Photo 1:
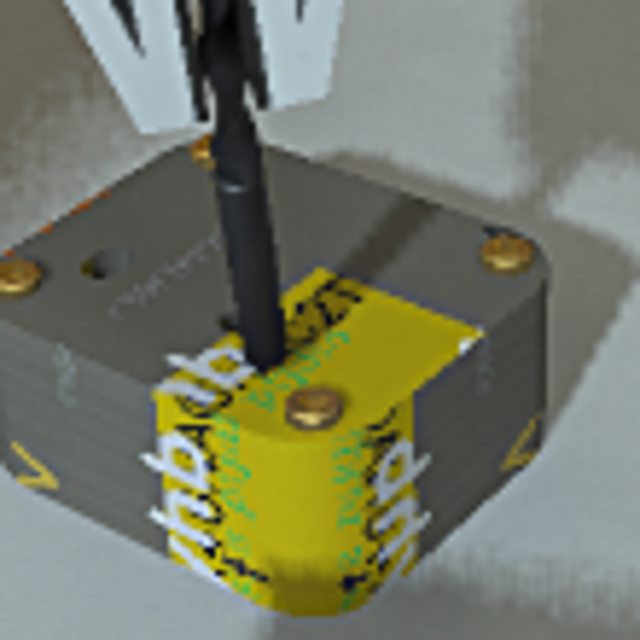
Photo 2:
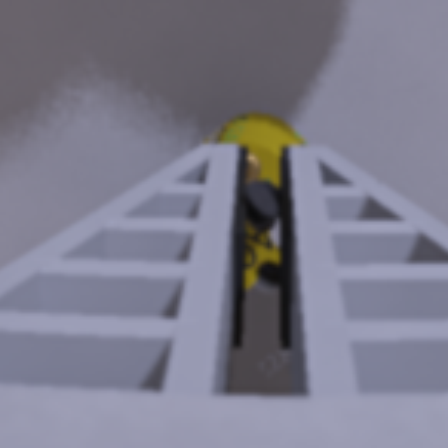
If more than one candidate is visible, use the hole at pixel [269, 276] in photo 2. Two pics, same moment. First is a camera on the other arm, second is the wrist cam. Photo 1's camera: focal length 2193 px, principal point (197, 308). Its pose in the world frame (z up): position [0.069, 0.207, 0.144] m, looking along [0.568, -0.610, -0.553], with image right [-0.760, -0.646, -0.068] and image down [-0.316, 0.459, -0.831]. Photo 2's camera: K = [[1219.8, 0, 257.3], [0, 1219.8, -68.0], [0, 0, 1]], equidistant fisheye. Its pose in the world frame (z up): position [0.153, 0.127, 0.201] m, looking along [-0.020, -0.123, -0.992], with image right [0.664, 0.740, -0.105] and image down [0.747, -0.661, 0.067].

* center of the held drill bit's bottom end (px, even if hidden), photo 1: (266, 354)
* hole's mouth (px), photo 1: (244, 318)
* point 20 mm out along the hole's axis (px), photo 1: (232, 144)
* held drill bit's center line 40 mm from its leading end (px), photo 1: (222, 71)
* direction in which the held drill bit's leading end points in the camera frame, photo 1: [0.11, 0.59, 0.80]
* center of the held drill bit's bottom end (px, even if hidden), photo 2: (262, 218)
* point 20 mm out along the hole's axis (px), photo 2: (255, 324)
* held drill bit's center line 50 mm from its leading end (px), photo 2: (262, 204)
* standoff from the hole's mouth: 2 mm
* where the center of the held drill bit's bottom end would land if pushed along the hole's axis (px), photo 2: (264, 213)
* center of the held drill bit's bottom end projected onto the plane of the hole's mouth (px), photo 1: (268, 375)
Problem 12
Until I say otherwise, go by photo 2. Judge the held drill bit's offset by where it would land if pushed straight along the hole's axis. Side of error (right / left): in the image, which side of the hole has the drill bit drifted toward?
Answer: Left
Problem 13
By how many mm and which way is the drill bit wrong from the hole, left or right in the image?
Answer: 4 mm left
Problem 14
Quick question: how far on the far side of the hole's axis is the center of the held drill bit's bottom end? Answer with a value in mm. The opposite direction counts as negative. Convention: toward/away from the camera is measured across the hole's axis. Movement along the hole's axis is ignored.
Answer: -10
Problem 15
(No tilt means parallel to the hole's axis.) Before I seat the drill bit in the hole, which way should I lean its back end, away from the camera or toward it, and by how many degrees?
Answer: Away from the camera, by 20 degrees.
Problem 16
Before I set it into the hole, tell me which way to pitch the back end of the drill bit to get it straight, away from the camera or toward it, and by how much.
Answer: Away from the camera by 20°
